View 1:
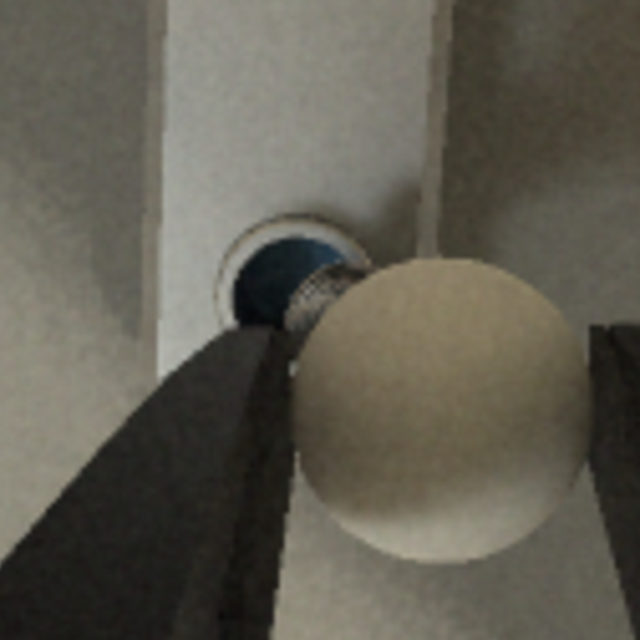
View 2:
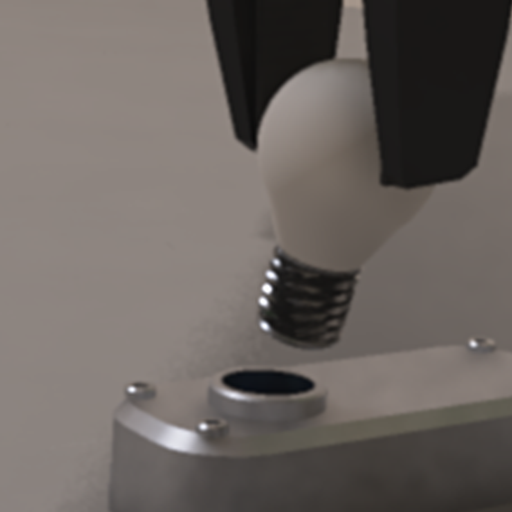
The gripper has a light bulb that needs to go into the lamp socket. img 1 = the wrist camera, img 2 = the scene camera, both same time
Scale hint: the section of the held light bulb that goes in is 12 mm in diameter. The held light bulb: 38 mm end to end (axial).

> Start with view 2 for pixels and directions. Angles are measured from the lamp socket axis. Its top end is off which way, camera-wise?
Toward the camera.
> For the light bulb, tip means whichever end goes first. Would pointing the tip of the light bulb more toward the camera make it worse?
No
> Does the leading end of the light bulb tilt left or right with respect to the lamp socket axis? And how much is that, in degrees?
11° left
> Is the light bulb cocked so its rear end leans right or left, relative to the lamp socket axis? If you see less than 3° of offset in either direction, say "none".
Right
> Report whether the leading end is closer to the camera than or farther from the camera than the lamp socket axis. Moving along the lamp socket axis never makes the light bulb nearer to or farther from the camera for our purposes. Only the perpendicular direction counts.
Closer
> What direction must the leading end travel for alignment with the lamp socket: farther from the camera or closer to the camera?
Farther
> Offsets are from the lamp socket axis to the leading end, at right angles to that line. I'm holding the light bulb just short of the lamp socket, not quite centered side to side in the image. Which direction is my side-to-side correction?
Leftward.
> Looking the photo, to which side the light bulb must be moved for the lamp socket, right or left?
Left
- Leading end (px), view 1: (346, 320)
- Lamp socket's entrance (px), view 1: (297, 300)
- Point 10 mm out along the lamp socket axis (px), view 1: (292, 330)
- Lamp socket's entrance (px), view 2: (268, 382)
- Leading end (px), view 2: (297, 328)
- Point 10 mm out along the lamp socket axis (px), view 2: (272, 309)
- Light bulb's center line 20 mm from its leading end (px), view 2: (337, 193)
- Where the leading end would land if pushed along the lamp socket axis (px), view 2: (293, 391)
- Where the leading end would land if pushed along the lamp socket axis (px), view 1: (347, 295)
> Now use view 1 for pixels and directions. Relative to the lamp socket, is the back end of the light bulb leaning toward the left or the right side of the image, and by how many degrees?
Toward the right side, 17 degrees
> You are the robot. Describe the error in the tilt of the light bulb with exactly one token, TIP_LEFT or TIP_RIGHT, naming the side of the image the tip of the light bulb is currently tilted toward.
TIP_LEFT
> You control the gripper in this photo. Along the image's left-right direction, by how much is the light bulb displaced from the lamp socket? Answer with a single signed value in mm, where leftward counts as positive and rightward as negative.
-4.7 mm
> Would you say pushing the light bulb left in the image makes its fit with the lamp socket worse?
No
